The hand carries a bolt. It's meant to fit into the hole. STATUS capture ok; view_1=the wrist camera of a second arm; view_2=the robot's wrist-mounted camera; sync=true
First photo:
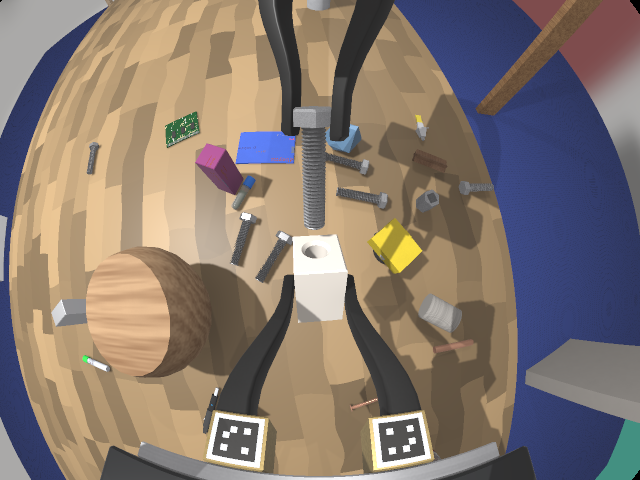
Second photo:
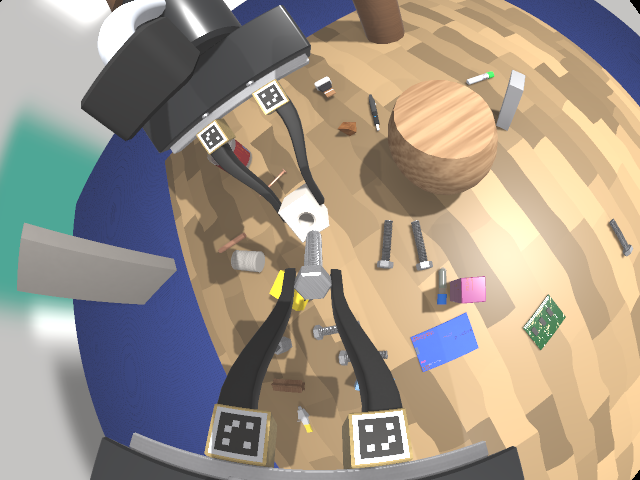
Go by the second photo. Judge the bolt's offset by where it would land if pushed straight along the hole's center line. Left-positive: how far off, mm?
-5.6 mm
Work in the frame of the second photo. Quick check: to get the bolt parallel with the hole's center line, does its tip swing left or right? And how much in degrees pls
0°
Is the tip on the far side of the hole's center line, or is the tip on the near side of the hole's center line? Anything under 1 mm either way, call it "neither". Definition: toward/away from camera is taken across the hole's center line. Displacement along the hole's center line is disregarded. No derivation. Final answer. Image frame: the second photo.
far side
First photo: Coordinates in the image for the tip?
(314, 224)
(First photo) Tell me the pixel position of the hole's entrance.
(316, 249)
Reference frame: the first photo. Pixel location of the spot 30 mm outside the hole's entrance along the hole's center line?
(316, 187)
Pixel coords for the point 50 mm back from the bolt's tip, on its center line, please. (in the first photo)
(313, 113)
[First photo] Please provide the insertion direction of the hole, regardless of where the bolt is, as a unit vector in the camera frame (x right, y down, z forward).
[0.00, 0.81, 0.59]
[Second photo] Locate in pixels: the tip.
(313, 236)
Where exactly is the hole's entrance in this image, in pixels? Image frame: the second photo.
(306, 221)
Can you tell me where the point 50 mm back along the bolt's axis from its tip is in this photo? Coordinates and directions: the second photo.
(312, 284)
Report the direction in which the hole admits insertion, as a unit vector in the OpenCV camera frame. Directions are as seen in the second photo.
[0.01, -0.46, 0.89]
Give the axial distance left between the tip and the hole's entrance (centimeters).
0.75 cm
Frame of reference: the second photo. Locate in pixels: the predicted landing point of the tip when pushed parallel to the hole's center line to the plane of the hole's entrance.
(314, 231)
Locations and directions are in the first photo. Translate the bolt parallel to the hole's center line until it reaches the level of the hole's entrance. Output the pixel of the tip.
(314, 237)
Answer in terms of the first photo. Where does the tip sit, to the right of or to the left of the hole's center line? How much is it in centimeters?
left, 0.08 cm
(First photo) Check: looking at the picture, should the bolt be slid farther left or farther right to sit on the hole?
Farther right
